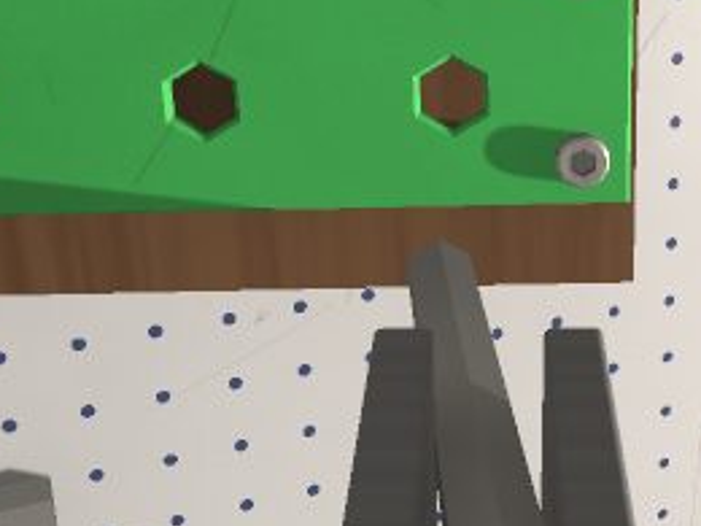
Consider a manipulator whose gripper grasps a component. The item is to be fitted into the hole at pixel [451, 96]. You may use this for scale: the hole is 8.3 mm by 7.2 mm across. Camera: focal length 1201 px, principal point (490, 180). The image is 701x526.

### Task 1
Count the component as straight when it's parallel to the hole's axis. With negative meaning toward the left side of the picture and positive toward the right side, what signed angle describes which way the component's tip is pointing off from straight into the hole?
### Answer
-6.6°
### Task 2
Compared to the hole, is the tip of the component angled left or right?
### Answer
Left.
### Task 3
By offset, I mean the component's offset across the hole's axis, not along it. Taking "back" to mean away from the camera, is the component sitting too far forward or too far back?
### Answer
too far back
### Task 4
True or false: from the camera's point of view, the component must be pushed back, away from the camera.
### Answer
False
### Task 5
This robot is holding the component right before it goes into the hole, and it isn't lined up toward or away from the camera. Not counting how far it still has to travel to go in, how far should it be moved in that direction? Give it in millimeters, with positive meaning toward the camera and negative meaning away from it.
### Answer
+19.6 mm
